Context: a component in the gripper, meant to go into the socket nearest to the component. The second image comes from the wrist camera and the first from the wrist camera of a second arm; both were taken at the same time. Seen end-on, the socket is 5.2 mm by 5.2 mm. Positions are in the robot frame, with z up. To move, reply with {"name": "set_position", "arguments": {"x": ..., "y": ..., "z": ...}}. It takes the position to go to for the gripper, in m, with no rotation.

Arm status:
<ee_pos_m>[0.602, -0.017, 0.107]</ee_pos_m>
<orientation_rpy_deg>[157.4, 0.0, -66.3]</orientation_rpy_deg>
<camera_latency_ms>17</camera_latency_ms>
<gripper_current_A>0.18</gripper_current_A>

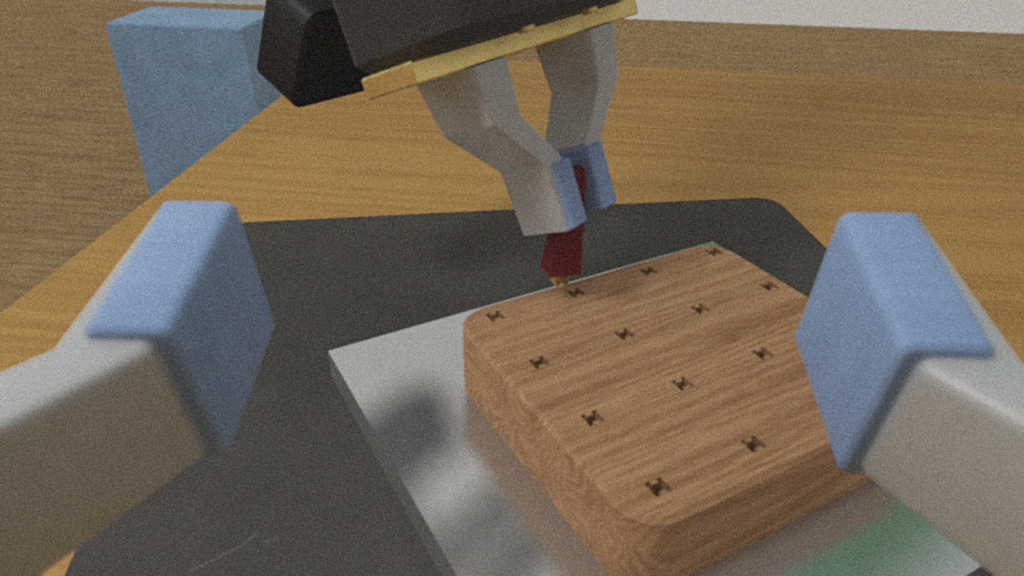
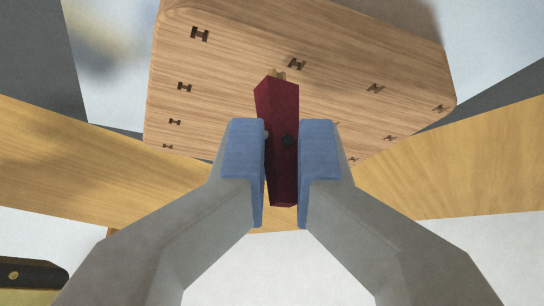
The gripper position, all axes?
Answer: [0.602, -0.017, 0.107]
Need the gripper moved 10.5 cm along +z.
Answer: {"name": "set_position", "arguments": {"x": 0.602, "y": -0.017, "z": 0.212}}
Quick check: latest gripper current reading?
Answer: 0.18 A
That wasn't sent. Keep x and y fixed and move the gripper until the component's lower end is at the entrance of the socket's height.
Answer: {"name": "set_position", "arguments": {"x": 0.602, "y": -0.017, "z": 0.100}}
